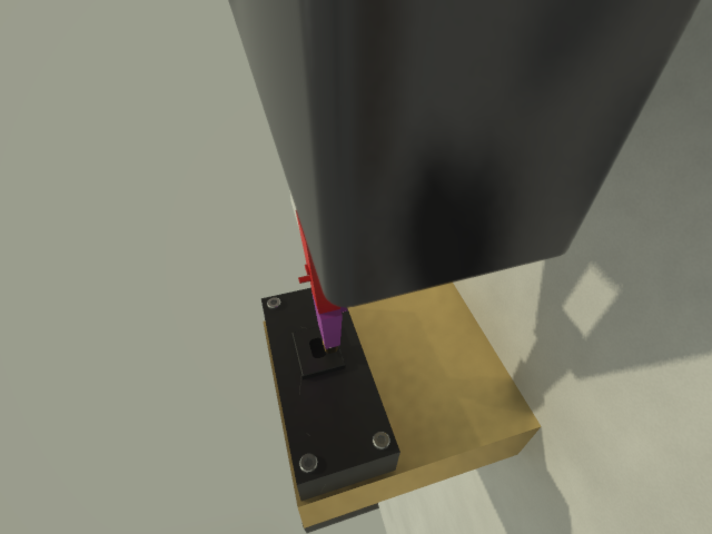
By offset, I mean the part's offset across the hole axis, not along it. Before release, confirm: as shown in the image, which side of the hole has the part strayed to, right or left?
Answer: Right
